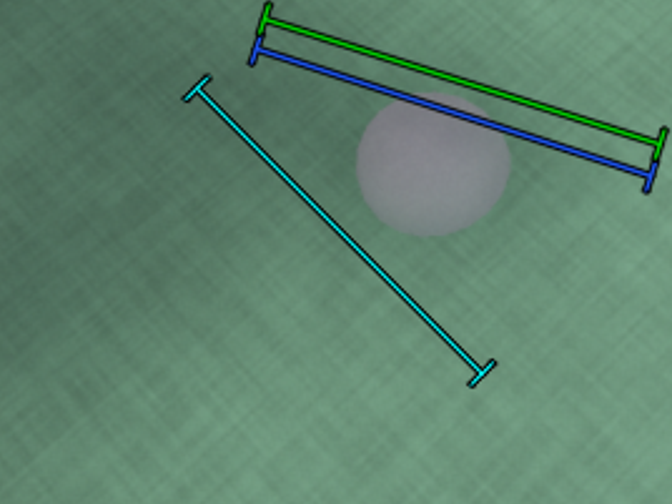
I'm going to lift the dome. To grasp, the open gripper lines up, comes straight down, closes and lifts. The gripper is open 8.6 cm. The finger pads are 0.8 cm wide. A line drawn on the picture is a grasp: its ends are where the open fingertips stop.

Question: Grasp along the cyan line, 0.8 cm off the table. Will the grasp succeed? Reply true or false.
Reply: false
